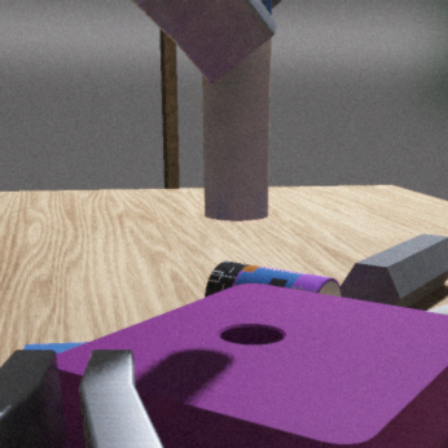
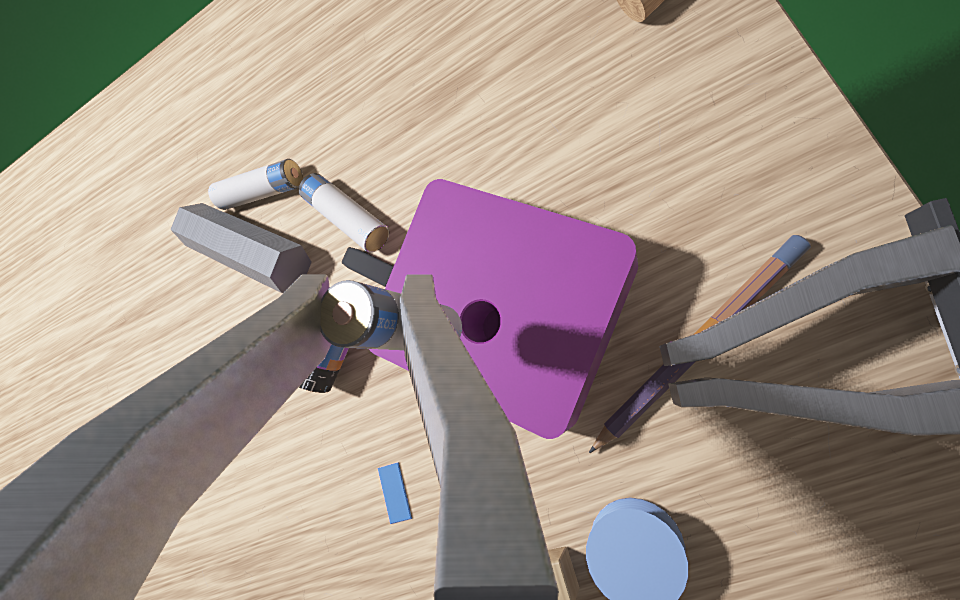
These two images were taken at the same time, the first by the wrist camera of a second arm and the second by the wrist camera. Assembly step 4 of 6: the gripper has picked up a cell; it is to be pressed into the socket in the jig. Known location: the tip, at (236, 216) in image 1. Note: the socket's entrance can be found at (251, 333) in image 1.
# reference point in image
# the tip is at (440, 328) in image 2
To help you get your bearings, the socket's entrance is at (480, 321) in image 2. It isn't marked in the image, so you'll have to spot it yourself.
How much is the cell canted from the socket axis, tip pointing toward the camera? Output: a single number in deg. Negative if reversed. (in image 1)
0.3
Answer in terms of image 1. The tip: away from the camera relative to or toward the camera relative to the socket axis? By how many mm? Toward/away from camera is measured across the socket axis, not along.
6 mm away
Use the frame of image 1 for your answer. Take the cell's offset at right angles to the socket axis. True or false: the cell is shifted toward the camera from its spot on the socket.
False
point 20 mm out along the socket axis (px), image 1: (252, 276)
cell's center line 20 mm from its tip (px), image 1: (236, 152)
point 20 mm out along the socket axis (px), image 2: (465, 317)
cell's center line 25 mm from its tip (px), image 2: (414, 324)
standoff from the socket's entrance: 39 mm
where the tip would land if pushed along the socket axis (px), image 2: (471, 334)
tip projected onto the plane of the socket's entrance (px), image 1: (235, 328)
